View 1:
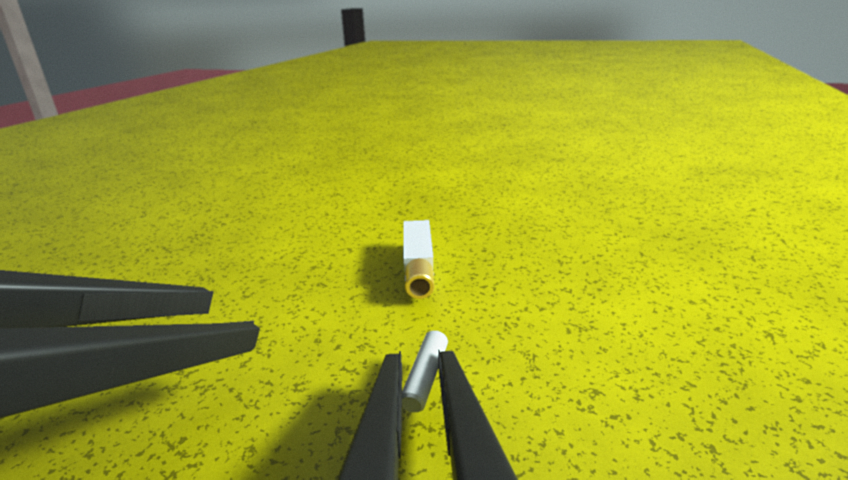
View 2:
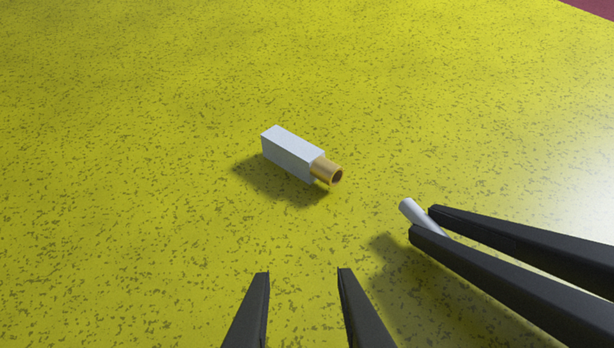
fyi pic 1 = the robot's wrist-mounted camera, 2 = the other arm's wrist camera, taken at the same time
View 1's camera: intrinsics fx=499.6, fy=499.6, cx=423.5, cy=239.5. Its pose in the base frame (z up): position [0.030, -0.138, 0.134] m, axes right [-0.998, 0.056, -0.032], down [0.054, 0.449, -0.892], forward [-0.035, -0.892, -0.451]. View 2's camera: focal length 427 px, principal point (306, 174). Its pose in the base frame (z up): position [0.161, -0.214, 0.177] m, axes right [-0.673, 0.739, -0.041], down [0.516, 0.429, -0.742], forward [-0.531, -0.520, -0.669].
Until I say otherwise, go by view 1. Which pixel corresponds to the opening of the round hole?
(419, 287)
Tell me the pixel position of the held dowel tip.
(436, 338)
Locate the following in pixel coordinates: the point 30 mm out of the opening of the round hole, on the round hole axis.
(422, 328)
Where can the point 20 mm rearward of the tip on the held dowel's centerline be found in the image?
(421, 376)
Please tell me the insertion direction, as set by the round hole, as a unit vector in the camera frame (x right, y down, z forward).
[-0.04, -0.45, 0.89]
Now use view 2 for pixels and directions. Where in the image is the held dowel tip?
(403, 203)
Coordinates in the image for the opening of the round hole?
(337, 177)
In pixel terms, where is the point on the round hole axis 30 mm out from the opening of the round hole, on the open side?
(381, 202)
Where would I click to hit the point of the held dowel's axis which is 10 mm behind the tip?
(416, 216)
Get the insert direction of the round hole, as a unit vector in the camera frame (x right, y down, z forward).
[-0.73, -0.44, 0.53]
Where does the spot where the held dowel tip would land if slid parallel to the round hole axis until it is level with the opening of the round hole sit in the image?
(343, 169)
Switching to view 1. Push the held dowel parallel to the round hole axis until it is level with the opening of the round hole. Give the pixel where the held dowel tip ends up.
(431, 281)
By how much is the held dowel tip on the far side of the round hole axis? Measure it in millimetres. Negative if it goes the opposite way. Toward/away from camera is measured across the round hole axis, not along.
-2.6
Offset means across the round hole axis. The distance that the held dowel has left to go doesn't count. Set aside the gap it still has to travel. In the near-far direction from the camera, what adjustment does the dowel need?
Move it farther from the camera.
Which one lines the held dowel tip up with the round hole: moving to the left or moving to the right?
left
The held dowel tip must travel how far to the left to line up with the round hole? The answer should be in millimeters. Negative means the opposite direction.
5.2
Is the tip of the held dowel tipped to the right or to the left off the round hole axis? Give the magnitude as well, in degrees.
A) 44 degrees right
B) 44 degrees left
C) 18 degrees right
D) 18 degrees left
C
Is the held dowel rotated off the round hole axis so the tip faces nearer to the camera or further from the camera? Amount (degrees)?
1 degree nearer
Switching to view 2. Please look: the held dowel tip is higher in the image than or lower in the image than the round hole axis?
higher
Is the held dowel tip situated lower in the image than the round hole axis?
no
